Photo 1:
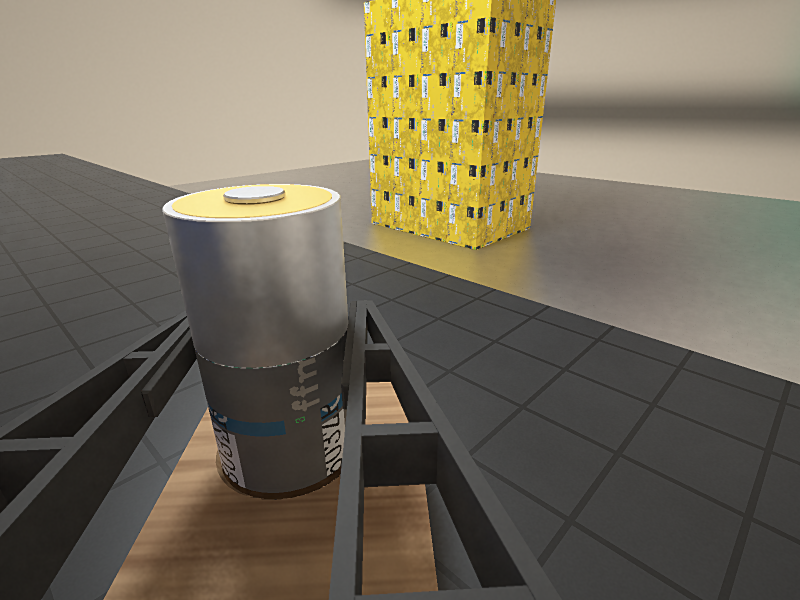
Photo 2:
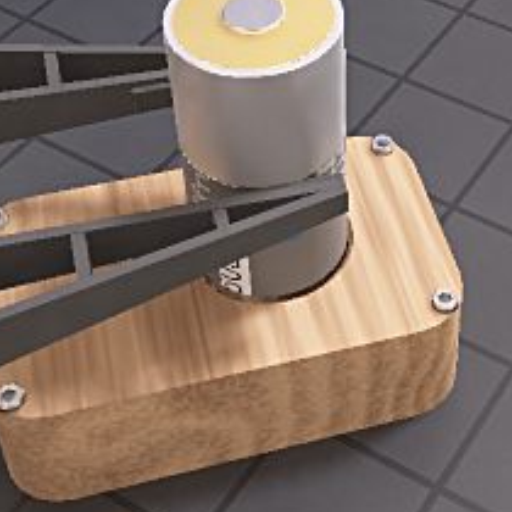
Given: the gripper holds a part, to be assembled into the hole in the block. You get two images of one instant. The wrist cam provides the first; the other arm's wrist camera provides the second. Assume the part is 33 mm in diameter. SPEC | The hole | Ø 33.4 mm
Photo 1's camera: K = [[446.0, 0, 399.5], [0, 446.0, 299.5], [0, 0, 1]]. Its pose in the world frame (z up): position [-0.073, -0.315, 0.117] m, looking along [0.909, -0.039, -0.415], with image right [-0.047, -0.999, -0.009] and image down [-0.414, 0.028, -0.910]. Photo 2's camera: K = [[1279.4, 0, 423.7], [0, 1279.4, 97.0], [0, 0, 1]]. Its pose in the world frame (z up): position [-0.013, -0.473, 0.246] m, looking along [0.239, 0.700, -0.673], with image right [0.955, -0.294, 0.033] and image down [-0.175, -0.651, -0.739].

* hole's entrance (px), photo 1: [290, 441]
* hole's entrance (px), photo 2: [270, 238]
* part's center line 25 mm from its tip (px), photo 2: [264, 154]
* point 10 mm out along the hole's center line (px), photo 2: [268, 206]
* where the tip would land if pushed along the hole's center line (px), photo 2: [270, 237]
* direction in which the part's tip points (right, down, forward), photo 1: [0.01, 0.91, 0.42]
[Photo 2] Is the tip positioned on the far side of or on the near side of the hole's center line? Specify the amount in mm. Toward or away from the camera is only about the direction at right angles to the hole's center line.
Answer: 0 mm
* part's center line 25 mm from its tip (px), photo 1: [278, 356]
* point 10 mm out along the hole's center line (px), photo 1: [286, 409]
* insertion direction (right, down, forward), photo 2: [-0.03, 0.74, 0.67]
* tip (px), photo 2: [270, 237]
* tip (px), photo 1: [290, 441]
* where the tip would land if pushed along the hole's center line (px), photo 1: [290, 441]
